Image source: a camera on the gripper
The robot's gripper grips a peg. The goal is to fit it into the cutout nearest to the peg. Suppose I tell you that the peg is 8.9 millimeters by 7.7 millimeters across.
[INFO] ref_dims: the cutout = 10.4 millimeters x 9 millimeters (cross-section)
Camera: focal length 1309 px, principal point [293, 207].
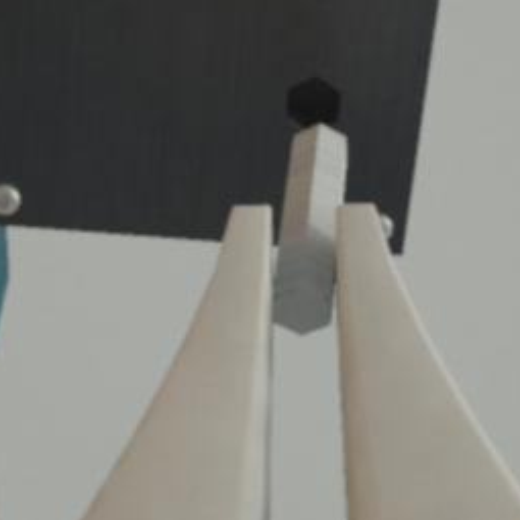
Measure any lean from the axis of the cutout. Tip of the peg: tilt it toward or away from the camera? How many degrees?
Away, 14°

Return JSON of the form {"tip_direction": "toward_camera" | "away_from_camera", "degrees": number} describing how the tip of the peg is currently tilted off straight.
{"tip_direction": "toward_camera", "degrees": 14}

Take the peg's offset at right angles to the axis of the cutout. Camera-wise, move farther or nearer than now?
Farther

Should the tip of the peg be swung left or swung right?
It should be swung left.

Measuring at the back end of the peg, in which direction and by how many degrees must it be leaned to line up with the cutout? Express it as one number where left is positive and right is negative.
-8°

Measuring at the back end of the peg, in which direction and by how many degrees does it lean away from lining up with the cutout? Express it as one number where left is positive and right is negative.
+8°

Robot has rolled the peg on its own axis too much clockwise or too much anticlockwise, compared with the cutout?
anticlockwise
